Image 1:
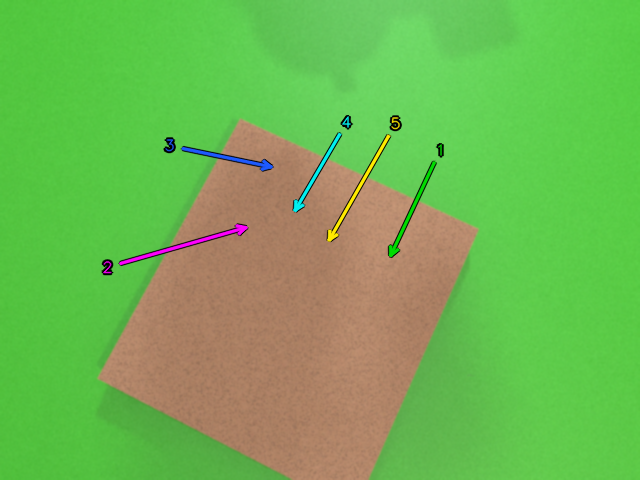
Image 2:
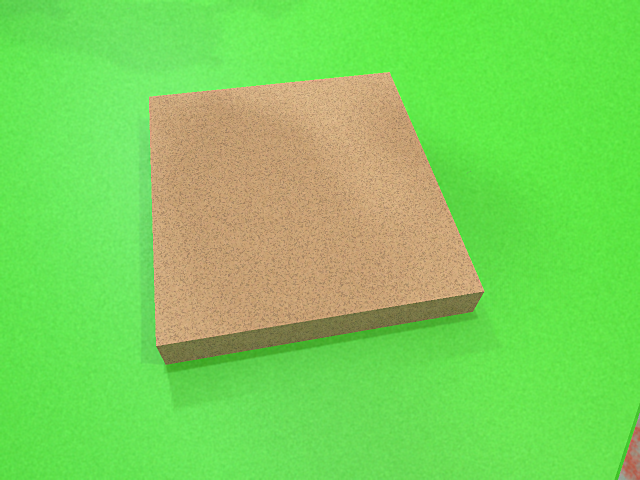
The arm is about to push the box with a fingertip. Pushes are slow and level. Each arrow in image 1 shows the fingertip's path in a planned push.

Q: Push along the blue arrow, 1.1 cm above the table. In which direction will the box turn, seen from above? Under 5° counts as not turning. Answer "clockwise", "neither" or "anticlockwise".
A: clockwise
